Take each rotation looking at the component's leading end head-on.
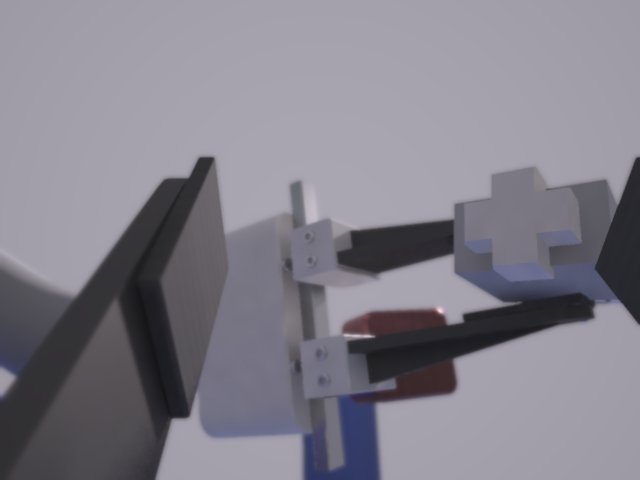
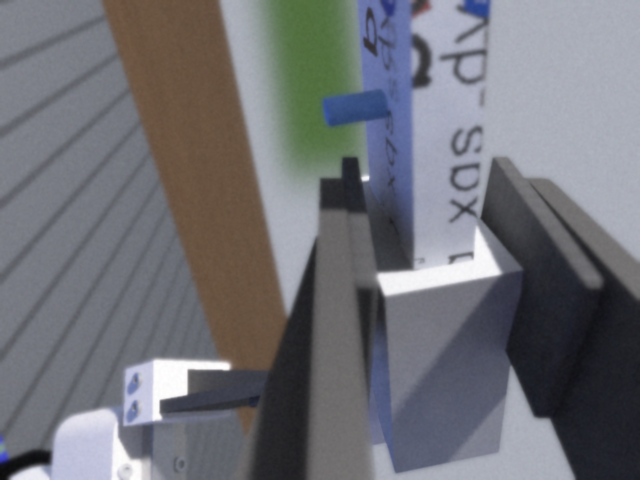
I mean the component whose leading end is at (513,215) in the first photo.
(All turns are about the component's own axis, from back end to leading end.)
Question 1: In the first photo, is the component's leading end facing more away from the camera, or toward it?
Toward

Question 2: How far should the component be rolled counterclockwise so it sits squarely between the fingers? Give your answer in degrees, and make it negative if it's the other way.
+8

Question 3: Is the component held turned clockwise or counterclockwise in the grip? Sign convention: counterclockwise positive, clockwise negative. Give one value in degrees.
-8
